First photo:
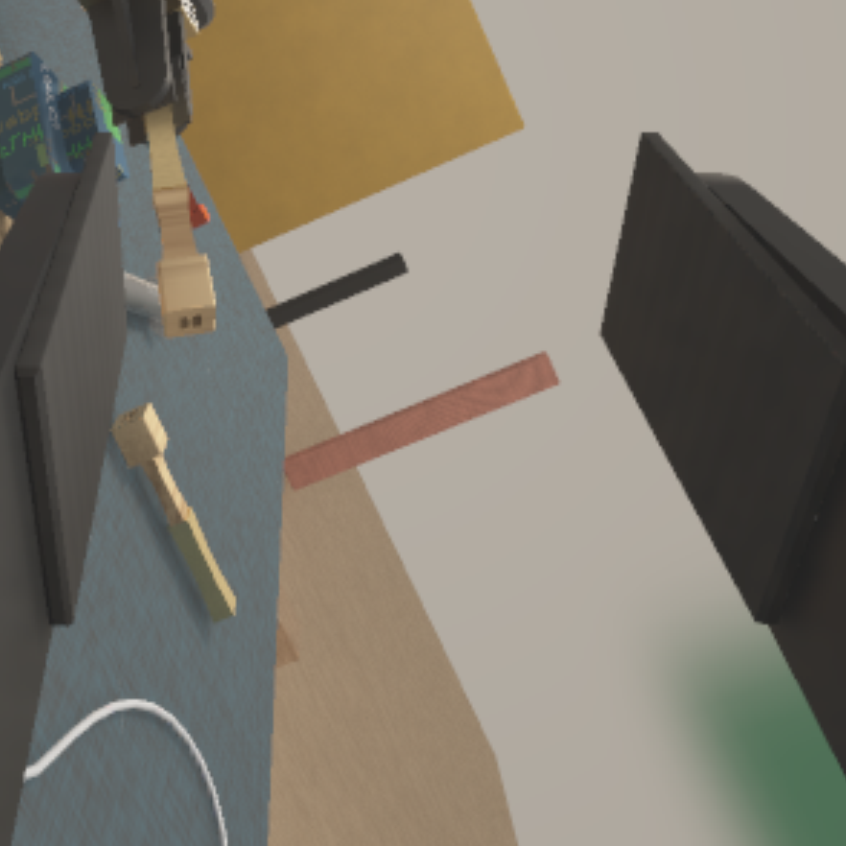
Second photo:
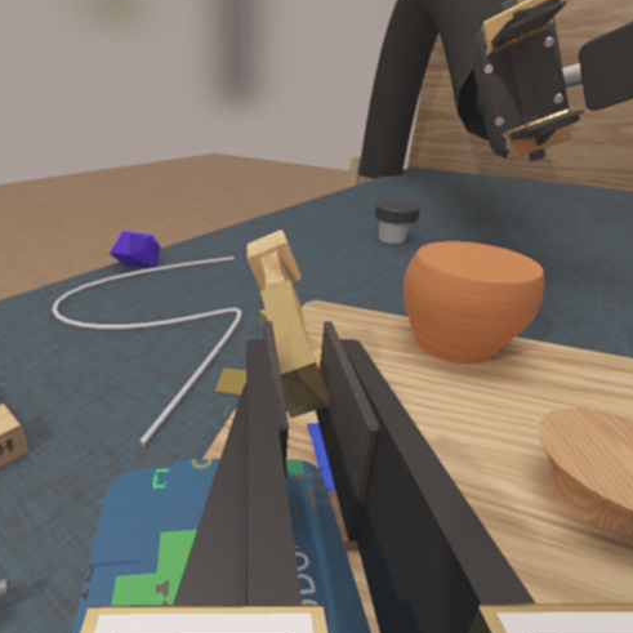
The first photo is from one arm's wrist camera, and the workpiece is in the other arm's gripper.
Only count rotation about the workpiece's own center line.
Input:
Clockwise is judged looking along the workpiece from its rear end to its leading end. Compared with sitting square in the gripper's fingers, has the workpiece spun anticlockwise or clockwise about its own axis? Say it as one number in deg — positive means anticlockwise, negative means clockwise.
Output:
+24
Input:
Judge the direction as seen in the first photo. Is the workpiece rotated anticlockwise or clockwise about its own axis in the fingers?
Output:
clockwise
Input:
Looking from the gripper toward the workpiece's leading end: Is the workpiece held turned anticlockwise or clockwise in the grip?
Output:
anticlockwise
